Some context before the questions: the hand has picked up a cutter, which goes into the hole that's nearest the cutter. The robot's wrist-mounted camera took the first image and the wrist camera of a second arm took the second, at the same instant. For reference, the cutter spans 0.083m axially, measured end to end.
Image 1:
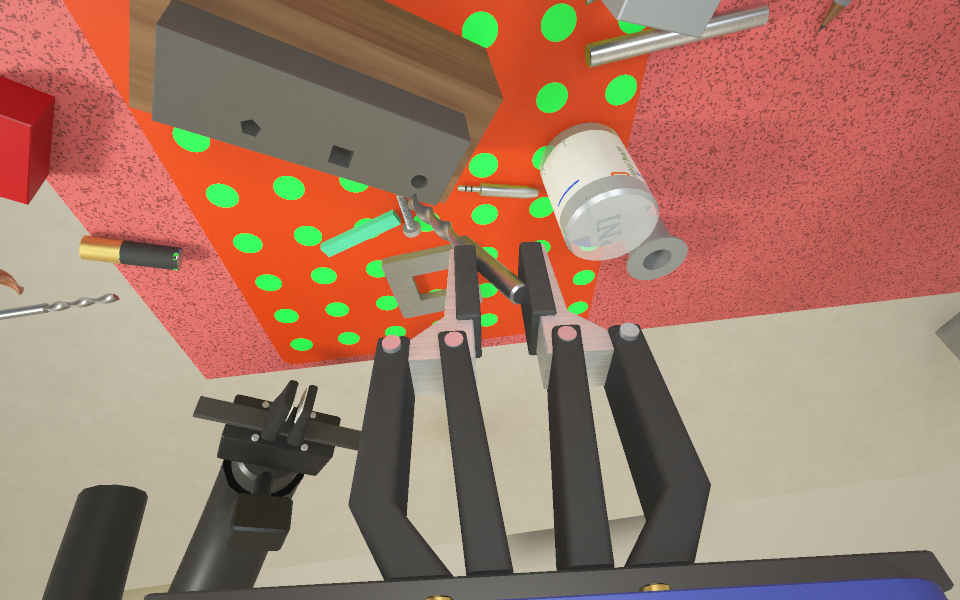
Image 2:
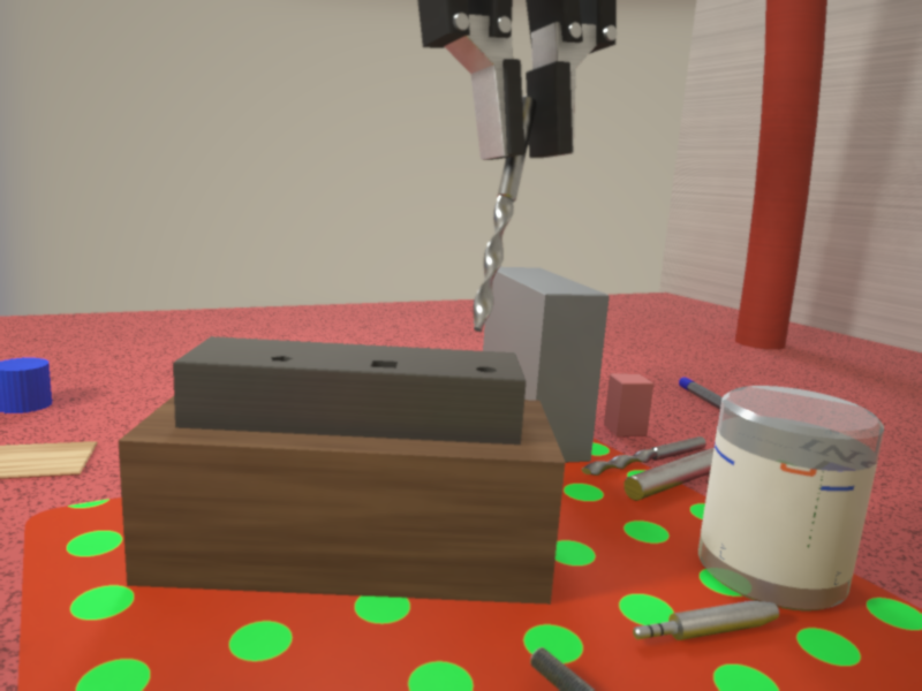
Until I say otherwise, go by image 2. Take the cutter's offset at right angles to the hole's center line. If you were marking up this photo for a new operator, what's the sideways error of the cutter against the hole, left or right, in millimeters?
Left, 3.6 mm

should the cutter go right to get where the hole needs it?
yes

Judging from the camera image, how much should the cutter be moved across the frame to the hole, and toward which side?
3.6 mm toward the right

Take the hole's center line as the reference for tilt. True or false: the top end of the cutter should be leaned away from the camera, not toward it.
False

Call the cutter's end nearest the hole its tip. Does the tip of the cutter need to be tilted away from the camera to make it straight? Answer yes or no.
yes

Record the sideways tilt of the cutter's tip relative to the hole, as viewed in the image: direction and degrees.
Left, 8°

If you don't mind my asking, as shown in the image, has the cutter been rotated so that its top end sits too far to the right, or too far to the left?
Its top end sits 8° too far to the right.

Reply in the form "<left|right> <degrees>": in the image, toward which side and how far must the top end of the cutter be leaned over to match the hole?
left 8

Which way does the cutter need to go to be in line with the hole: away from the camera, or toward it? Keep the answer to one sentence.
It needs to go away from the camera.
